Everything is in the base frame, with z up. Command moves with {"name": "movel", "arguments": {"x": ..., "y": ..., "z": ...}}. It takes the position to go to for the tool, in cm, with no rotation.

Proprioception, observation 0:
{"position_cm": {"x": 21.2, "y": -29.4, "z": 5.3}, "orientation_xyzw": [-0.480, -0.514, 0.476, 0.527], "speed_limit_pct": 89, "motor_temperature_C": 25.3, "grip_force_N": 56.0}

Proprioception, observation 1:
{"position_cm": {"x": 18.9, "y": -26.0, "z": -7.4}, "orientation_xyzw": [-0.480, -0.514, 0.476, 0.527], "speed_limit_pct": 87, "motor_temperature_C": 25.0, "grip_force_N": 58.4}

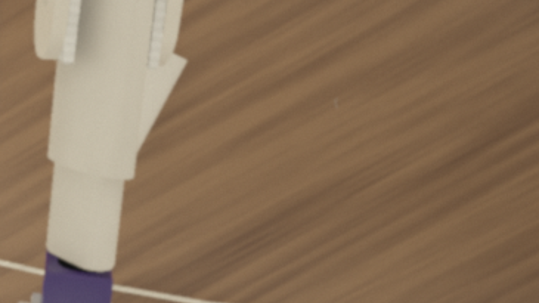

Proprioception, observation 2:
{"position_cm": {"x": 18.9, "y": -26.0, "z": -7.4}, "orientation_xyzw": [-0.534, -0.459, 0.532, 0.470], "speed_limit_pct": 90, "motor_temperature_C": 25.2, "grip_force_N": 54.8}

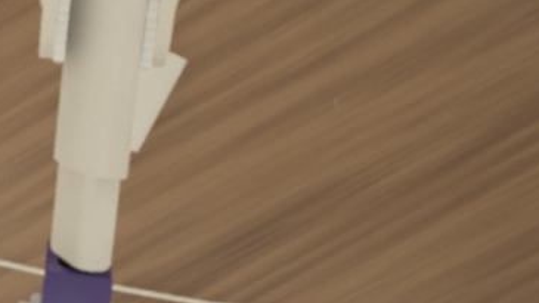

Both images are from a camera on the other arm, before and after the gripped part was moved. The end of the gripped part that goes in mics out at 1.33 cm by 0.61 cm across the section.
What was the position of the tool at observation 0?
{"x": 21.2, "y": -29.4, "z": 5.3}
